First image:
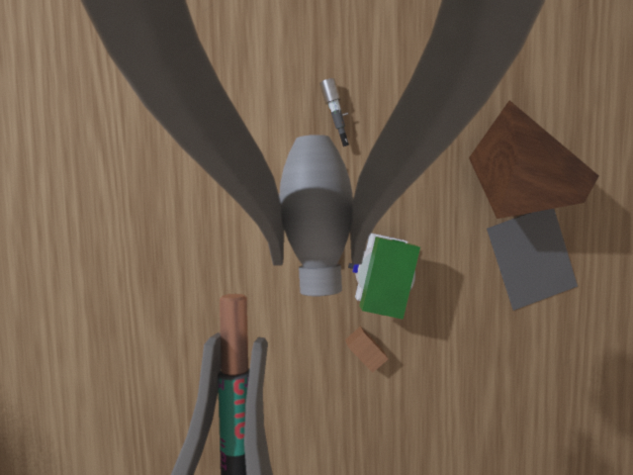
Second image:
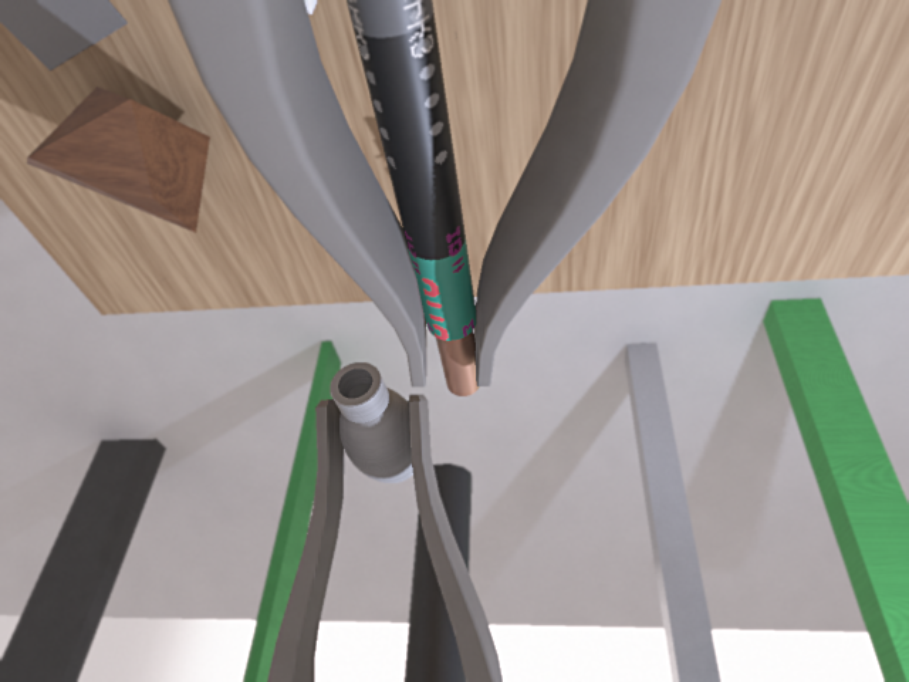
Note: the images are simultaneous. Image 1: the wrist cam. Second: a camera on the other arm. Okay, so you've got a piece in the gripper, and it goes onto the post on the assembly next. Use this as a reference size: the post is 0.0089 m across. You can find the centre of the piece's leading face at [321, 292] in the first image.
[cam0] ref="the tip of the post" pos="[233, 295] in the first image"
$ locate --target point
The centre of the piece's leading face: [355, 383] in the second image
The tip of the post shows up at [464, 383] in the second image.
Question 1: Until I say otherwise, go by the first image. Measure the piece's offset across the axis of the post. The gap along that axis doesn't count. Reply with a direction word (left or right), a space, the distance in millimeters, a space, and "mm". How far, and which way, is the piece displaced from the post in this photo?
right 28.9 mm
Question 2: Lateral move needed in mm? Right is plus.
-28.9 mm
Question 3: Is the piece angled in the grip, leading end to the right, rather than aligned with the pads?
Yes
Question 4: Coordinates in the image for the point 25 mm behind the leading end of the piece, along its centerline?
[317, 216]
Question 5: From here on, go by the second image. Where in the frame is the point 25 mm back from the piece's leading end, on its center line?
[379, 428]
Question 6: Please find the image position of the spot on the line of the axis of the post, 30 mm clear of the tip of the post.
[474, 438]
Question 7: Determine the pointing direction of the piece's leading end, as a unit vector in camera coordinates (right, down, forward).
[-0.16, -0.59, -0.79]
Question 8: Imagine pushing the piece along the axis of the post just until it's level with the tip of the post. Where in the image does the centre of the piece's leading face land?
[354, 382]
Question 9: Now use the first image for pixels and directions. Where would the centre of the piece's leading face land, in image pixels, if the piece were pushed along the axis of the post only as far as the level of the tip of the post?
[321, 293]
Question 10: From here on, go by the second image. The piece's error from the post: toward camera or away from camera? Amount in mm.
Away from camera, 11.0 mm.
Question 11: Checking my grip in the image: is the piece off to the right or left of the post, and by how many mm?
Left, 26.7 mm
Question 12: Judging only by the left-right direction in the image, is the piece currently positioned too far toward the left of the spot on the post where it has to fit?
Yes
